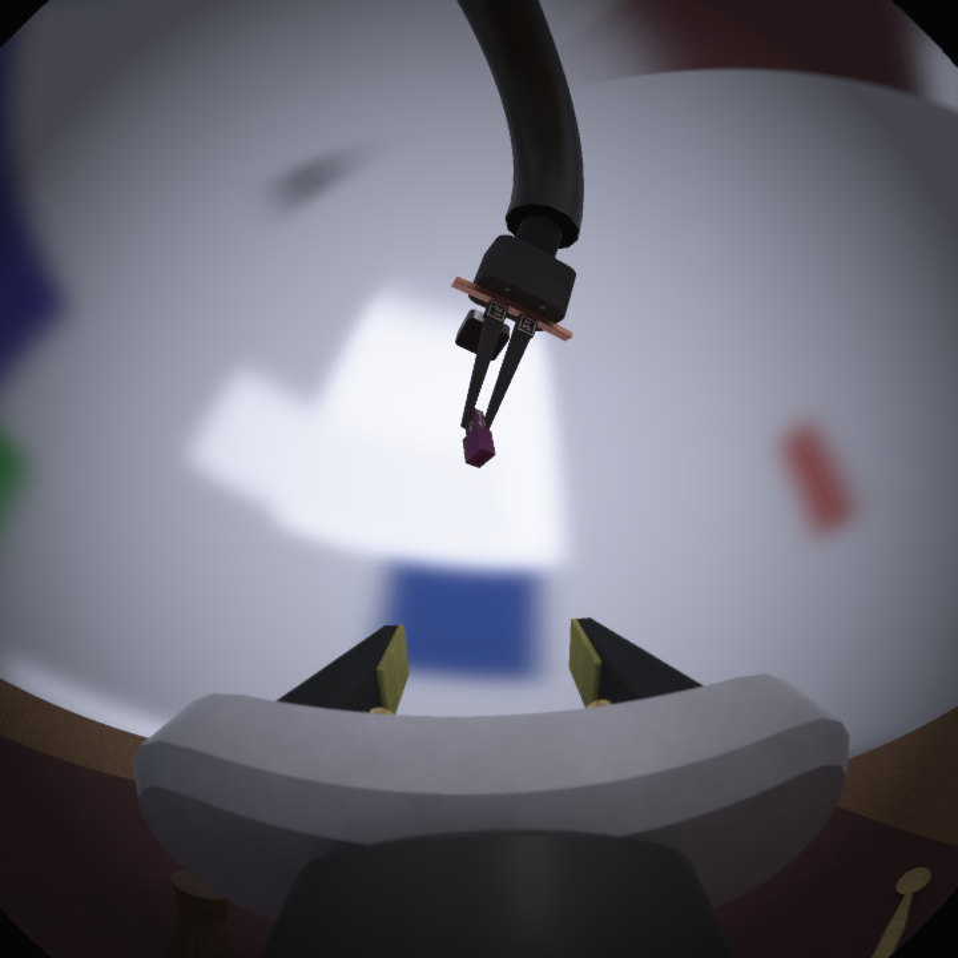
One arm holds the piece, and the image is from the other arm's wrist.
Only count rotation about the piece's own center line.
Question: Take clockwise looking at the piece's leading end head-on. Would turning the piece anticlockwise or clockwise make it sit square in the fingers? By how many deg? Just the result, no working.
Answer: Anticlockwise, 12 degrees
